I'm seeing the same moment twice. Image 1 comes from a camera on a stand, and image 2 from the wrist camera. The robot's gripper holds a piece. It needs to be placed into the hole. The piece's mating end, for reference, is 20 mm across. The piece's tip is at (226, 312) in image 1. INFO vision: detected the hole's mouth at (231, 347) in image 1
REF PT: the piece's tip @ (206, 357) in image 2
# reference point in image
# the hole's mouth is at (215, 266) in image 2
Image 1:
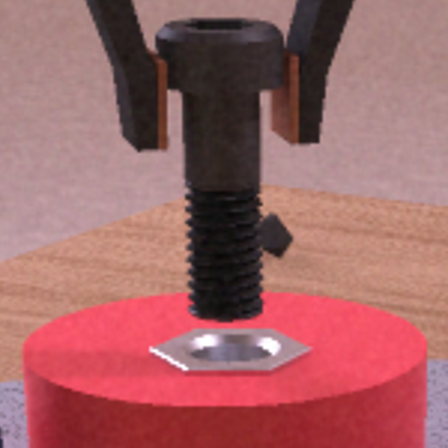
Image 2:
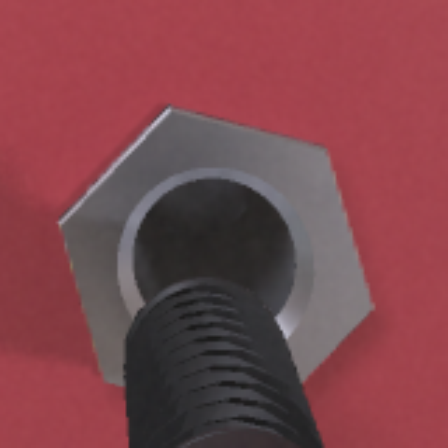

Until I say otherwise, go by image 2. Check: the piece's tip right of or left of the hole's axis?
left
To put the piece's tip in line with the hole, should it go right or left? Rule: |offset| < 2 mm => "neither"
right
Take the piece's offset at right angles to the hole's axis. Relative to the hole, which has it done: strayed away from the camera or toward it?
away
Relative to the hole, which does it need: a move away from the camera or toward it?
toward
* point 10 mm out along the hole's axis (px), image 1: (230, 310)
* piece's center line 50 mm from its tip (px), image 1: (221, 115)
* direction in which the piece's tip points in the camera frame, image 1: [-0.01, 0.91, 0.41]
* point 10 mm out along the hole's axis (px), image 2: (223, 299)
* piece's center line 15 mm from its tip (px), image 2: (219, 424)
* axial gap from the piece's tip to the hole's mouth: 11.4 mm
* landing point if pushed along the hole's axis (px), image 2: (198, 315)
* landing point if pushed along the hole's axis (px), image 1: (227, 355)
